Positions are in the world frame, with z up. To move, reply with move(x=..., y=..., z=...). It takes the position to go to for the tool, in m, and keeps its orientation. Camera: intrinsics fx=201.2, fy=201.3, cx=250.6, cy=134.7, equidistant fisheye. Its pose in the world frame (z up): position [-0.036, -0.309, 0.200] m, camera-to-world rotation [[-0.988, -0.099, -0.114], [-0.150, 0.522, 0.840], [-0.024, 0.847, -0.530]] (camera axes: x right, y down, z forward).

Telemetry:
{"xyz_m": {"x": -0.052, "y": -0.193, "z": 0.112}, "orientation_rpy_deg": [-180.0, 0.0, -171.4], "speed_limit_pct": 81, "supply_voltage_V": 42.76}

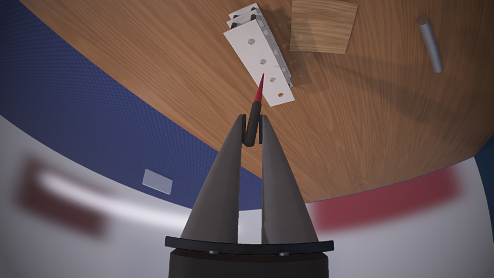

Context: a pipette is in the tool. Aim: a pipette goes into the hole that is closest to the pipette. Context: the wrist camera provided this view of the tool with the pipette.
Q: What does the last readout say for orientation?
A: [-180.0, 0.0, -171.4]
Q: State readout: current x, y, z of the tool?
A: {"x": -0.052, "y": -0.193, "z": 0.112}
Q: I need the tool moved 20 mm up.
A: move(x=-0.052, y=-0.193, z=0.132)
